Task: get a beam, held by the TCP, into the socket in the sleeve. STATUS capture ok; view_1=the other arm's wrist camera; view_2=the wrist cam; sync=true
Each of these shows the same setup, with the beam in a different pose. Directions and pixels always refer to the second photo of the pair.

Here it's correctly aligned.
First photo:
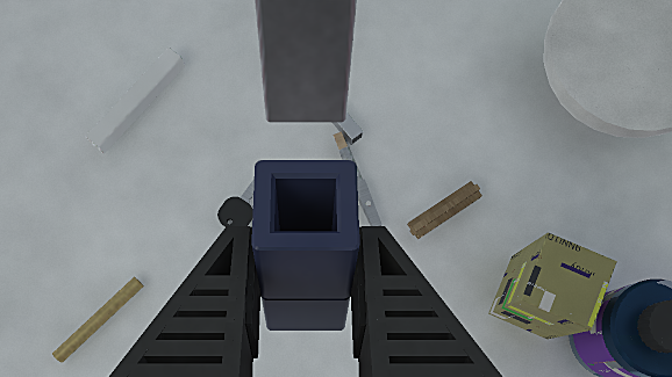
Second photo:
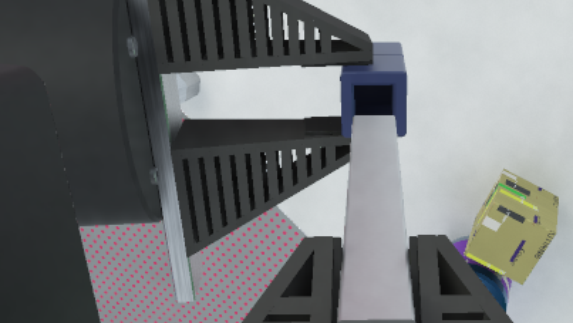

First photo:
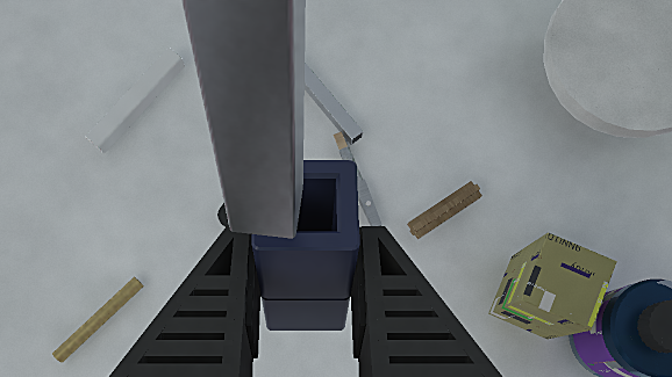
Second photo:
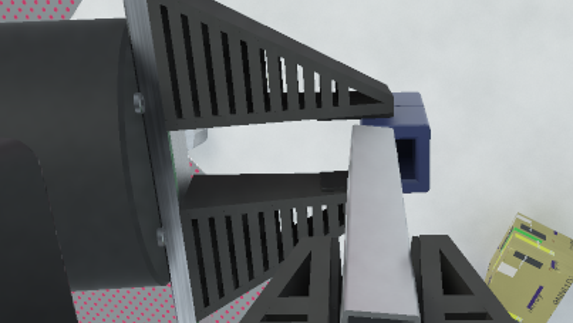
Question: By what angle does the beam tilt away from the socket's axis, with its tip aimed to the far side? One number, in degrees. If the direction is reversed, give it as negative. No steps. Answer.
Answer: -1
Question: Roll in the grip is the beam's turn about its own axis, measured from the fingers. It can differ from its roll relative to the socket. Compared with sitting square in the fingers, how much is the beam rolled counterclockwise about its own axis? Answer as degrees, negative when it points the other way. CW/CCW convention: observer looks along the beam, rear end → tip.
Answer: -6
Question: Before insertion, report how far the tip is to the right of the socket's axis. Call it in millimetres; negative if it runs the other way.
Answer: -5.7
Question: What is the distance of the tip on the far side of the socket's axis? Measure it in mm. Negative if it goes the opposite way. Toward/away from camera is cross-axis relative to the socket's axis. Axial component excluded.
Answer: -6.0
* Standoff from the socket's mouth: 8.4 mm

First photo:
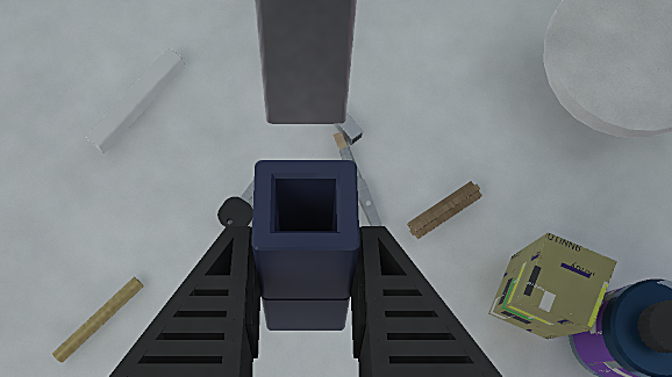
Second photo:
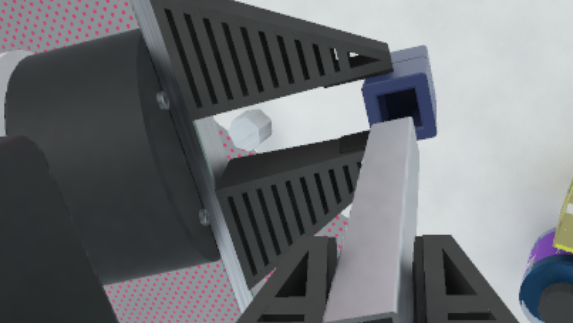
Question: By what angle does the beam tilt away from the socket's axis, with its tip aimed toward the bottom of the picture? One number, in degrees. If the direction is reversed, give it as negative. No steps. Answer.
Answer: 0
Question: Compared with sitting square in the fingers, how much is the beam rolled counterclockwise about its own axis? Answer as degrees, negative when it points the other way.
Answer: 12
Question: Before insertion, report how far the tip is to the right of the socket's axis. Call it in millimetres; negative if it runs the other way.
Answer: 0.0
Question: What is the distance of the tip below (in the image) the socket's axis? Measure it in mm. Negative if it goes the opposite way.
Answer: 0.0
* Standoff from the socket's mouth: 26.6 mm

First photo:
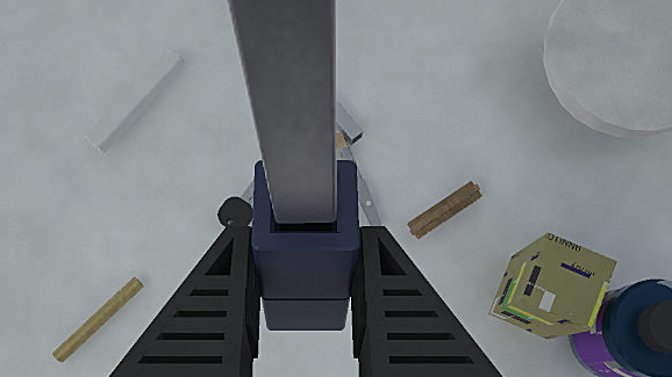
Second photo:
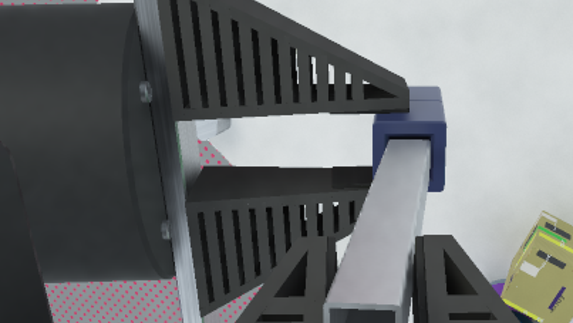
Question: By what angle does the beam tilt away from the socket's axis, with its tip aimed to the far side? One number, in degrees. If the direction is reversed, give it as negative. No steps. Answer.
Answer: 3
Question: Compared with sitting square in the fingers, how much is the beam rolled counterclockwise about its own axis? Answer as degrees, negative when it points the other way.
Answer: 0
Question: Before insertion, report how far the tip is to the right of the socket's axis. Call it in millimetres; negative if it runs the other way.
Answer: 0.0
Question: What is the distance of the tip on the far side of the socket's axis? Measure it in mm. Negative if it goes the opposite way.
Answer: 0.0
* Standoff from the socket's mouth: 2.0 mm

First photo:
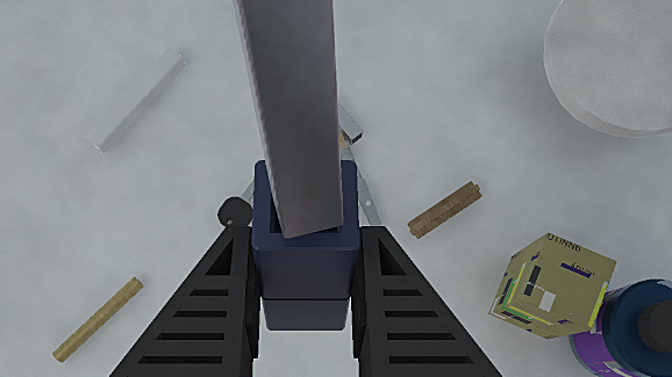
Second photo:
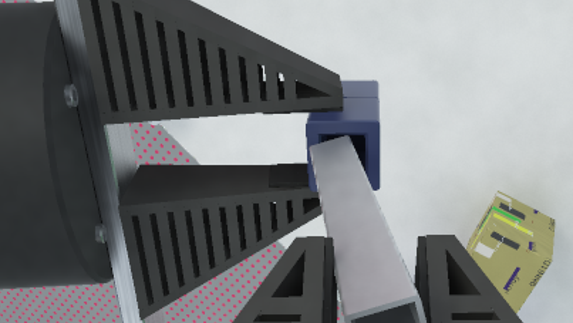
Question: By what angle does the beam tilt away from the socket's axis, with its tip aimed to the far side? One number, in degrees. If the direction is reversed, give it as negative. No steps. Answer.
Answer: 6
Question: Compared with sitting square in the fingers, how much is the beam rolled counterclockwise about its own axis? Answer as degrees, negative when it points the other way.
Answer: 14
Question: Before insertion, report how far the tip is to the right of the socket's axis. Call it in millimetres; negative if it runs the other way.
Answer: -2.1
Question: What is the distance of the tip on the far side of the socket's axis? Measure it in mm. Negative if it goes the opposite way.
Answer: 0.5
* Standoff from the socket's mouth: 1.6 mm

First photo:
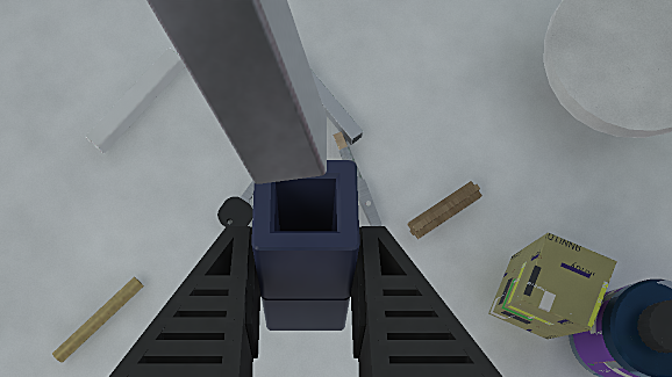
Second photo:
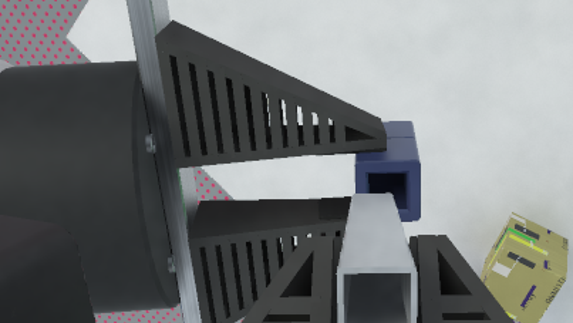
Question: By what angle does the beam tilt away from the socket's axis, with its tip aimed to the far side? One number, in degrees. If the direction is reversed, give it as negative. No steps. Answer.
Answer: 15
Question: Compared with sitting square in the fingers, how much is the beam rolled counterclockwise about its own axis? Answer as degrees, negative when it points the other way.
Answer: 0
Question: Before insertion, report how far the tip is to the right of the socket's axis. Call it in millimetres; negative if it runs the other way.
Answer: -4.1
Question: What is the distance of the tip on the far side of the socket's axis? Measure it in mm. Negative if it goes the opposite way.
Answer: -2.1
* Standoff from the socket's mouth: 20.3 mm
